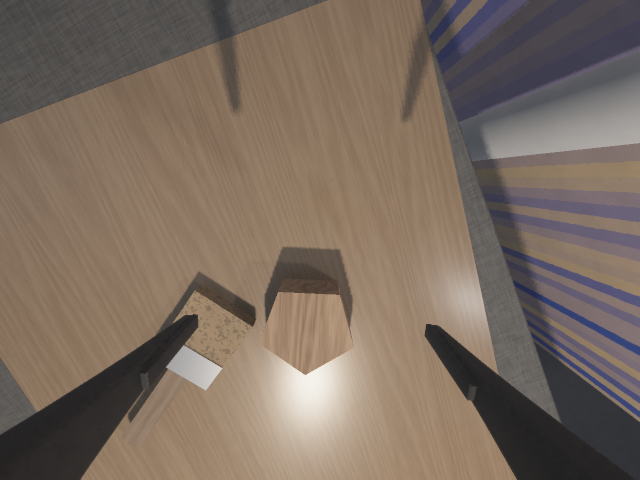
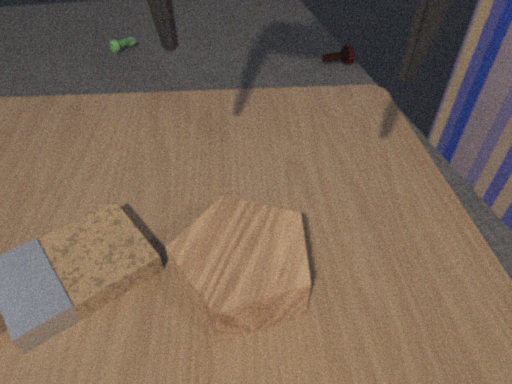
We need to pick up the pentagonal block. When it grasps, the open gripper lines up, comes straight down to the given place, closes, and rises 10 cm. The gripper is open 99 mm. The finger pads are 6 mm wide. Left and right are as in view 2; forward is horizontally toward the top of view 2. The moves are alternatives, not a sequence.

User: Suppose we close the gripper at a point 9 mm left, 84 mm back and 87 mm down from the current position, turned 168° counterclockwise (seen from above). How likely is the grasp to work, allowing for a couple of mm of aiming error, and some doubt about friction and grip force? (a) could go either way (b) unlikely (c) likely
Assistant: b

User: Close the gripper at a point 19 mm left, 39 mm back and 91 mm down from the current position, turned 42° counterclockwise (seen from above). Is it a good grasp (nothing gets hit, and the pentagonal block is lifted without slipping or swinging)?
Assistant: Yes.

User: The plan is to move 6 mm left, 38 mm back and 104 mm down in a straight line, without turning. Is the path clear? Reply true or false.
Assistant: false

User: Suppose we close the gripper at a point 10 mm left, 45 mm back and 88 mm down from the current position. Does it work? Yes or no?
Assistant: Yes

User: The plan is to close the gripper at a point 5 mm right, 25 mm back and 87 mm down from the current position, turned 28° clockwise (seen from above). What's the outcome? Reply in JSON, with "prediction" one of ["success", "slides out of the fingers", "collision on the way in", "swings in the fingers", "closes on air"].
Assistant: {"prediction": "slides out of the fingers"}

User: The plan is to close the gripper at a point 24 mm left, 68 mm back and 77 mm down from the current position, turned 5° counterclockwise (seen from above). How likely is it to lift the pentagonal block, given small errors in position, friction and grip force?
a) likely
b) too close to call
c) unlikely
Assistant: c

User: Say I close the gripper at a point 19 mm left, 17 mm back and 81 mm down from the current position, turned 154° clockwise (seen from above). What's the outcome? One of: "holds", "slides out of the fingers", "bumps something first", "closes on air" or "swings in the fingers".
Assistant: slides out of the fingers

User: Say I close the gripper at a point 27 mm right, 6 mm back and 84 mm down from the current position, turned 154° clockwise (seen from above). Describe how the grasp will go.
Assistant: A finger hits the pentagonal block on the way in.

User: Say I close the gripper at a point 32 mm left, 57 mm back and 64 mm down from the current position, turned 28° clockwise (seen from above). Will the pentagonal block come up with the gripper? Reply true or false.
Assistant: false

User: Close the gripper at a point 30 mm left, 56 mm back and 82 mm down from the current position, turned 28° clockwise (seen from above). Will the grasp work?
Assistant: Yes

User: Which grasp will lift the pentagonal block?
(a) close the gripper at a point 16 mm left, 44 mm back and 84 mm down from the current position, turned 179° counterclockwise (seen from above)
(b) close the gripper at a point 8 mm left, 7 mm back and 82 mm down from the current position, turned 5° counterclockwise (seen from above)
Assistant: (a)
